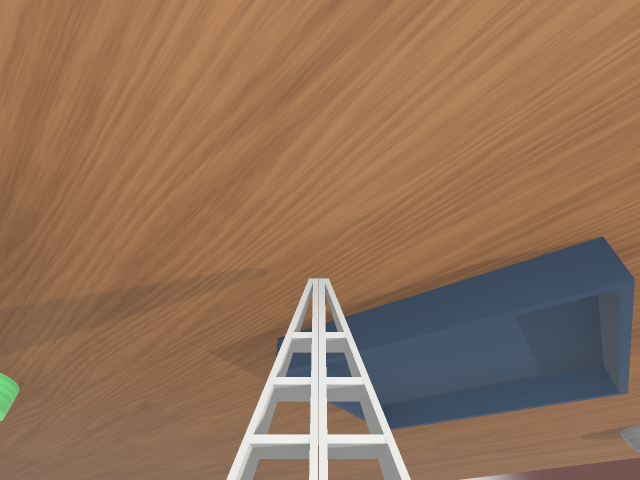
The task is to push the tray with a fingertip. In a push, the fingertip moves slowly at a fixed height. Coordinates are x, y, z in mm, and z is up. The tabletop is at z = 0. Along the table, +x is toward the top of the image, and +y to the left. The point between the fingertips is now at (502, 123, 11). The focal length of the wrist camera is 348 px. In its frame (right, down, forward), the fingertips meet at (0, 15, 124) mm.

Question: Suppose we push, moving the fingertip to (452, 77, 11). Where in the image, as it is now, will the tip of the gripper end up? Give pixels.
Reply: (418, 344)

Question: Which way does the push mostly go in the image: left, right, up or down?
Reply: right

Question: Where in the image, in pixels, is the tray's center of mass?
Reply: (455, 358)

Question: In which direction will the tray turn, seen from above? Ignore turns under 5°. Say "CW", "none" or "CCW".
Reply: none
